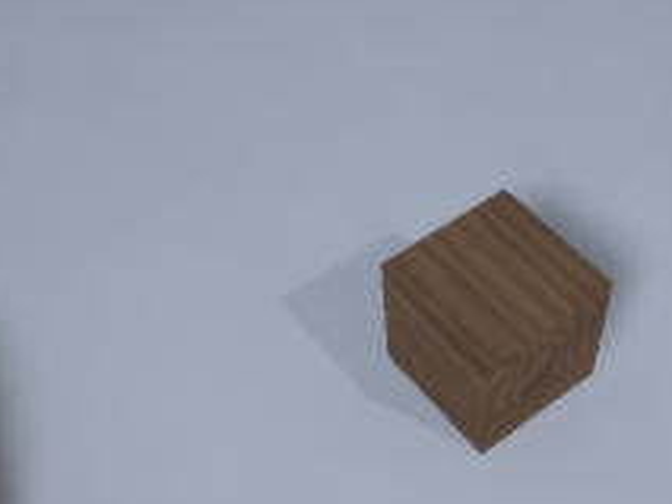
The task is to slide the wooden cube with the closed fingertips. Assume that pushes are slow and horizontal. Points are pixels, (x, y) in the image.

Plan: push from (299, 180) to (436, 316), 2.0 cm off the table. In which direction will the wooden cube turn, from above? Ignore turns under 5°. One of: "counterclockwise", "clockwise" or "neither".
counterclockwise
